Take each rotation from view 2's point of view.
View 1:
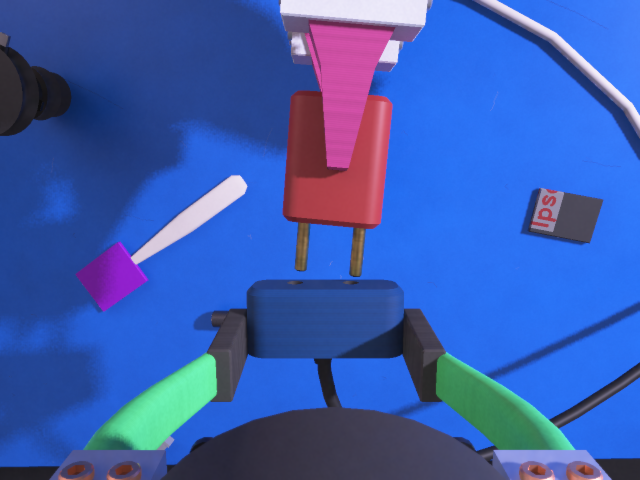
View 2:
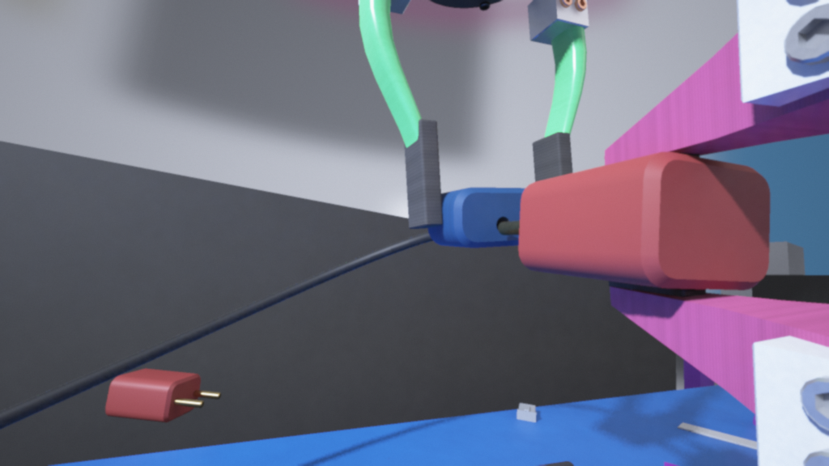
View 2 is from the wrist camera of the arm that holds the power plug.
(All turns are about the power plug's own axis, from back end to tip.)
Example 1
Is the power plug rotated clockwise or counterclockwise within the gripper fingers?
Clockwise
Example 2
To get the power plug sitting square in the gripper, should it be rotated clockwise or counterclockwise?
Counterclockwise
